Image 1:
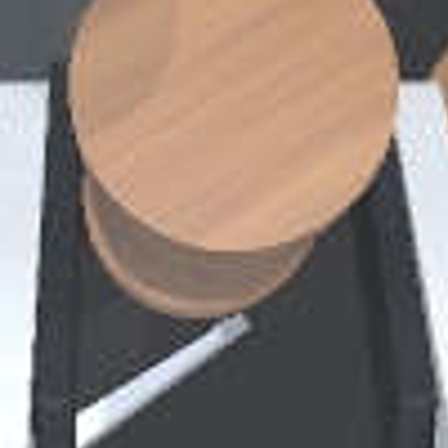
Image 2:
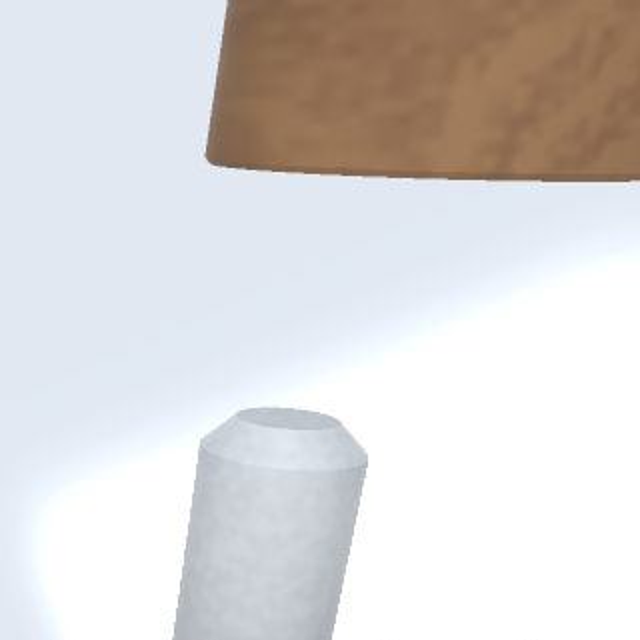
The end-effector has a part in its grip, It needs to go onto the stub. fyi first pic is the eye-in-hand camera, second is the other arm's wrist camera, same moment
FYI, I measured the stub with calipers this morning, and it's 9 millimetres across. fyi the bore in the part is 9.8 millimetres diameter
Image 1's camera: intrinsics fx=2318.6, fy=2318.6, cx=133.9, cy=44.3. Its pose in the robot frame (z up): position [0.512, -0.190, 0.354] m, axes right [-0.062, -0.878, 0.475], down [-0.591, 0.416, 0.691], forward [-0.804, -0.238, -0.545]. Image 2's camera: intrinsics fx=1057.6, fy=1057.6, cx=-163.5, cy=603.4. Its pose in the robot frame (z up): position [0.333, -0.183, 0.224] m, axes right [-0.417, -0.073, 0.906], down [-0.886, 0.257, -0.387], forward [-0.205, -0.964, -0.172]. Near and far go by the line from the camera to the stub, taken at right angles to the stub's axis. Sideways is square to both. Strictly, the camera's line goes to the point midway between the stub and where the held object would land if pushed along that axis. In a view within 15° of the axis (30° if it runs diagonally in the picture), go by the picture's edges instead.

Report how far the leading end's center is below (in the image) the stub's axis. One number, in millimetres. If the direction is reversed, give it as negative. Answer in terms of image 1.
4.4
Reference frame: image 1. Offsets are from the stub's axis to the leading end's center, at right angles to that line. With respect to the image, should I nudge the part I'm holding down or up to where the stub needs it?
up
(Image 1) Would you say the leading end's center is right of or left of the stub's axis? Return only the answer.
left
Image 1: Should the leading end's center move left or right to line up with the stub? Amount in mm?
0.8 mm right
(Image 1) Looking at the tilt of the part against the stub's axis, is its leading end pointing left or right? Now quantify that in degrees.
1.2° right
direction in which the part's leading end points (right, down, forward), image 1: [0.00, 0.15, 0.99]
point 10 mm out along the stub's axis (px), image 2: [319, 230]
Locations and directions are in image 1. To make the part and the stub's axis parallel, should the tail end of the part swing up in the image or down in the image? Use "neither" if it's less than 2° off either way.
neither
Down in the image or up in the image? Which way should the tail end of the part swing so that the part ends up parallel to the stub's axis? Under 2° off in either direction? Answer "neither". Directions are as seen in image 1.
neither
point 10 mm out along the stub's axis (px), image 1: [205, 163]
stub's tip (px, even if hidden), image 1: [200, 176]
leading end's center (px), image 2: [425, 168]
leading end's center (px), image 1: [198, 207]
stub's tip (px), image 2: [287, 418]
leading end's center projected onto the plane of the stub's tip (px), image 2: [372, 431]
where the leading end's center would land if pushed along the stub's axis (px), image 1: [192, 221]
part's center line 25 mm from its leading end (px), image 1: [205, 182]
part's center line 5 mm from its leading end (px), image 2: [452, 53]
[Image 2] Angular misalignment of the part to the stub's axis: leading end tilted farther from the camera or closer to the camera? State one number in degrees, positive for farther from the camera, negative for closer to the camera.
1.3
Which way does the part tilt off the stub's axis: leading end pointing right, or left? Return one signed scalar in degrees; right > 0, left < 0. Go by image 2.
-1.2
